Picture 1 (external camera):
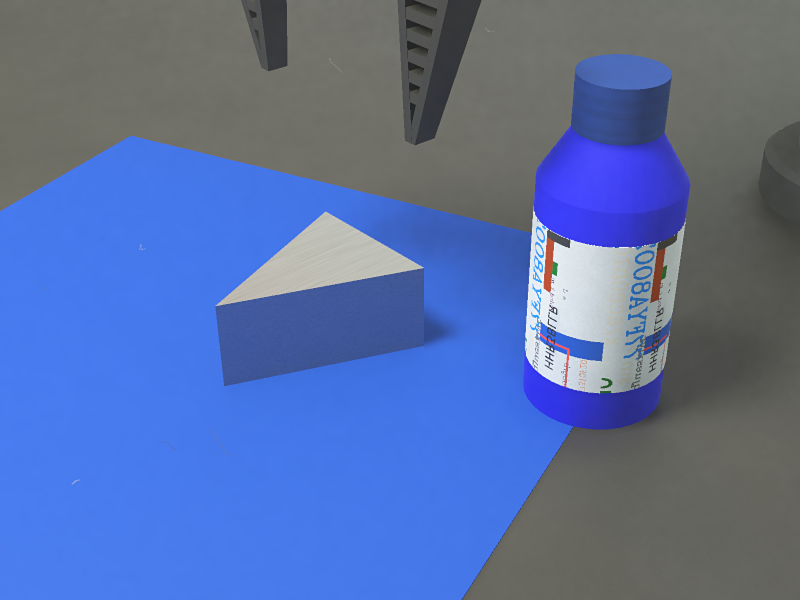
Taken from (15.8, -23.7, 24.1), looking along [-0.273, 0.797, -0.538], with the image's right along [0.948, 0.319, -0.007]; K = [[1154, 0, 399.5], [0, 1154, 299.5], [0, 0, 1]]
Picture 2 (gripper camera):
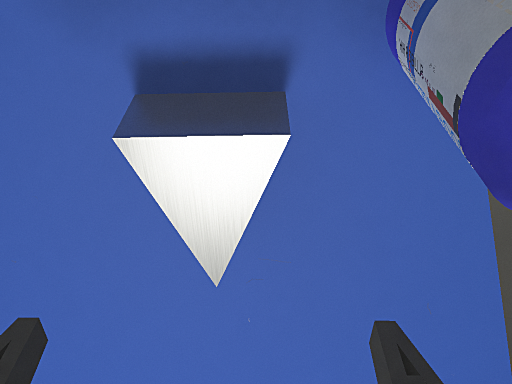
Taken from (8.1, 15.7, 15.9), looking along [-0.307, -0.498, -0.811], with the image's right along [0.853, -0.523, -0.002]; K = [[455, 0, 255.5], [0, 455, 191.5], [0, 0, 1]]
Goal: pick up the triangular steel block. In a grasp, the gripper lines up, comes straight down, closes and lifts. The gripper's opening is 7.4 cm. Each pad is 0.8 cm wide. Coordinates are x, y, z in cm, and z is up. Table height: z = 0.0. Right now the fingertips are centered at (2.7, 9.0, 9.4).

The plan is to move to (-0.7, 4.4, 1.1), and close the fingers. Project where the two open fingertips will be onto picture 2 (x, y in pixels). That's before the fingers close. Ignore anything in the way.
(137, 255) and (303, 257)

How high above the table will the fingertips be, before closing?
1.1 cm

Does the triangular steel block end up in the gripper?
No.

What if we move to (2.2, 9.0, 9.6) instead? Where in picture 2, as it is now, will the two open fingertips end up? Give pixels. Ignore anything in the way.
(22, 346) and (352, 349)

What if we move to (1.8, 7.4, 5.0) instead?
(112, 254) and (339, 256)
